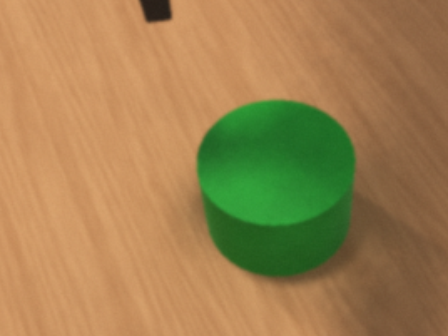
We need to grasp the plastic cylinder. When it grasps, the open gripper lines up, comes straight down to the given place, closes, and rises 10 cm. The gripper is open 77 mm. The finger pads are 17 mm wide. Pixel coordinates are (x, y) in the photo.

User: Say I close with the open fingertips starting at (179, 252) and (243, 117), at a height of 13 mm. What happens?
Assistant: It slips out as the fingers close.
